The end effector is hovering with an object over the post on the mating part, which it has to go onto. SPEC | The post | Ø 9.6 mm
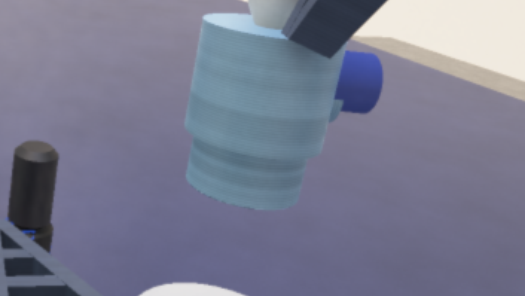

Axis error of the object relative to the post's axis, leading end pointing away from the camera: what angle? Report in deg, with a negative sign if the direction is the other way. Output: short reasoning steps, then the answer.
If it were straight, the object would be seen about 68° from end-on
It's seen about 69° from end-on
Its top leans 69 - 68 = 1° away from the camera, so its leading end points towards the camera
Answer: -1
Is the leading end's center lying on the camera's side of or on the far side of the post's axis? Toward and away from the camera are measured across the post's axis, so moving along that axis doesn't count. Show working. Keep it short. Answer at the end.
Leading end at (240, 186), post at (37, 146)
Gap along the axis ≈ 0.5 mm
Pushed straight on, it lands at (240, 189)
Its miss has a component of 7.1 px towards the camera
Scale that way ≈ 1.86 px/mm
Offset = 7.1 / 1.86 = 3.8 mm
Answer: camera's side
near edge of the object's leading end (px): (245, 208)
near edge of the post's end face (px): (34, 151)
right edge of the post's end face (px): (52, 149)
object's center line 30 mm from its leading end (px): (271, 36)
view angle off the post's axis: 68°
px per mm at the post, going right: 4.7
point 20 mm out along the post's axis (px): (47, 55)
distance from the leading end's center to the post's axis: 41.6 mm
